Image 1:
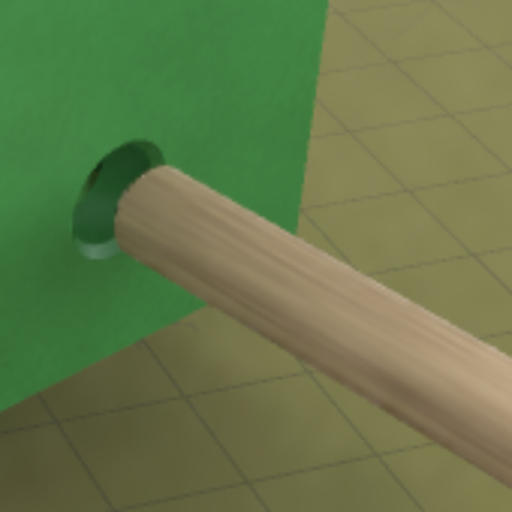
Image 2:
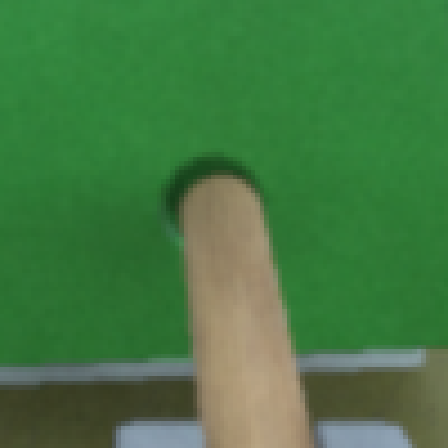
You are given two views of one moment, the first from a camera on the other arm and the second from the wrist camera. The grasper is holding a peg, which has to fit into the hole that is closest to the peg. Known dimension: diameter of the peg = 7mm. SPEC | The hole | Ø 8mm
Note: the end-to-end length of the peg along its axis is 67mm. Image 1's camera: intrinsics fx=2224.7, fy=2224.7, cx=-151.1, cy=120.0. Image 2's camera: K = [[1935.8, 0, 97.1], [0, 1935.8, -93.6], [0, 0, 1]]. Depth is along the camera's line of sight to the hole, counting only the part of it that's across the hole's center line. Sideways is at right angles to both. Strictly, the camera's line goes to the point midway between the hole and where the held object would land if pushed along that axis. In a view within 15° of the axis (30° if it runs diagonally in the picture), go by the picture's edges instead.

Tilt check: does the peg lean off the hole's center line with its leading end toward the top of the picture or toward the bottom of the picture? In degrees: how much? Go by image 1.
0 degrees

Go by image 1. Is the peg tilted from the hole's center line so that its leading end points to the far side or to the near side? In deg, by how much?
1 degree to the far side
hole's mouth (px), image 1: [119, 199]
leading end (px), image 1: [140, 205]
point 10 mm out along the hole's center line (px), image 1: [221, 261]
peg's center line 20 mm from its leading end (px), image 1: [354, 331]
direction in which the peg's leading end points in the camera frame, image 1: [-0.62, -0.39, 0.68]
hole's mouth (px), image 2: [212, 206]
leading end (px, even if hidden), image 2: [220, 211]
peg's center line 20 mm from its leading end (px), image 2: [233, 294]
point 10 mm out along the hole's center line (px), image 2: [218, 247]
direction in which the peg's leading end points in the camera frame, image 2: [0.01, -0.17, 0.99]
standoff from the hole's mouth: 1 mm
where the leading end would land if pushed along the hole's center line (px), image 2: [219, 205]
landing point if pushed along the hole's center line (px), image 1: [126, 196]
